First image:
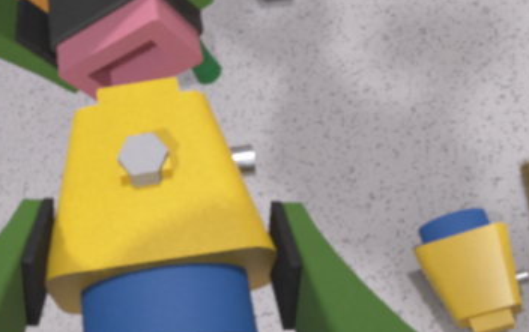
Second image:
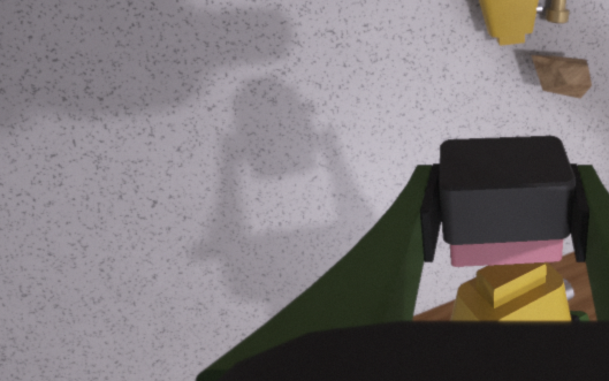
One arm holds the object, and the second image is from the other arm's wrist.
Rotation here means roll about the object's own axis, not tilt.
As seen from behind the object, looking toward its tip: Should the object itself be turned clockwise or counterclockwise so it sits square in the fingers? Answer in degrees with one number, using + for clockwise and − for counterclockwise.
+5.6

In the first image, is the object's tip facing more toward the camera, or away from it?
Away

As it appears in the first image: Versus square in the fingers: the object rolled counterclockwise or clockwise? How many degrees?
Counterclockwise, 5.6 degrees
